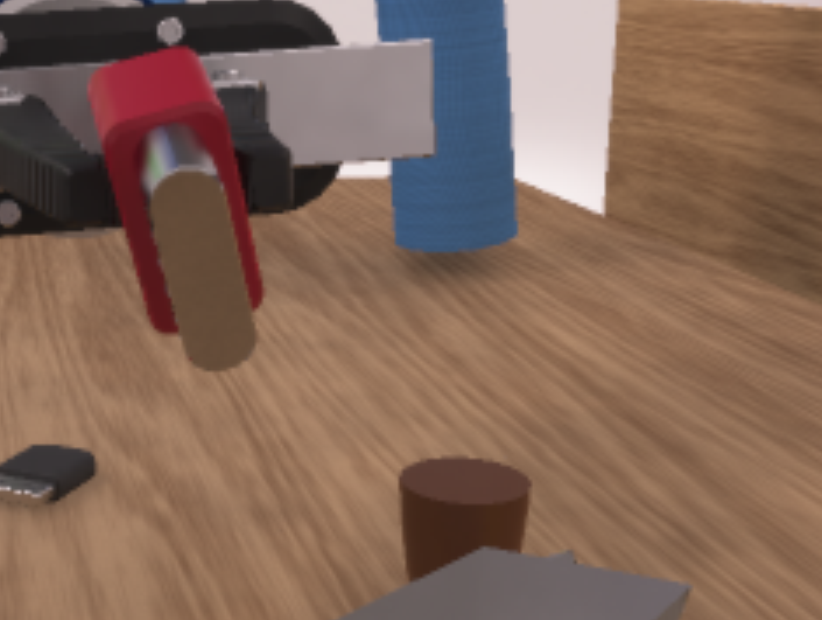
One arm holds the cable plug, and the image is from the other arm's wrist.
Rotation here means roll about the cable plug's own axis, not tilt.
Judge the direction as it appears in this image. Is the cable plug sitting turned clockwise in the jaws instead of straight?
no
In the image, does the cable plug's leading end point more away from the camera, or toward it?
toward
